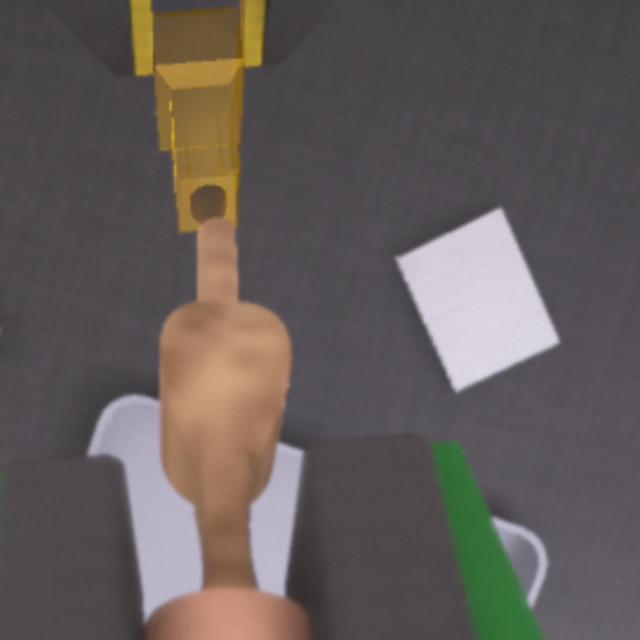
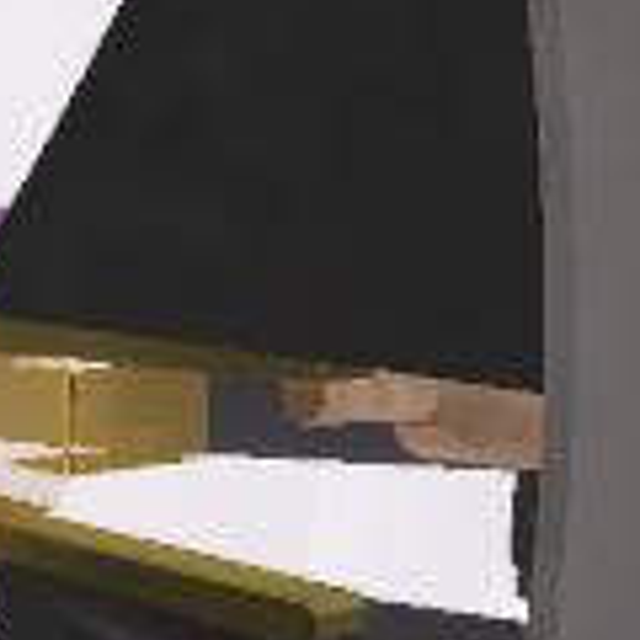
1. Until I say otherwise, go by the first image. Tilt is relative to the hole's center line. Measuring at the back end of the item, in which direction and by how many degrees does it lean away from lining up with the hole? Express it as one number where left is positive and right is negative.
+2°
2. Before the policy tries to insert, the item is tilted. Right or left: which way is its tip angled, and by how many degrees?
Right, 2 degrees
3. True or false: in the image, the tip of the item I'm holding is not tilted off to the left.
True
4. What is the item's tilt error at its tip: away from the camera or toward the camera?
The tip is off by 9° away from the camera.
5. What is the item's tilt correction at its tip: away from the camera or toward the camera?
The tip needs 9° toward the camera.
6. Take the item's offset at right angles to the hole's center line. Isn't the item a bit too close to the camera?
Yes
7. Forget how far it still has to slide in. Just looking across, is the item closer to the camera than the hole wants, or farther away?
closer
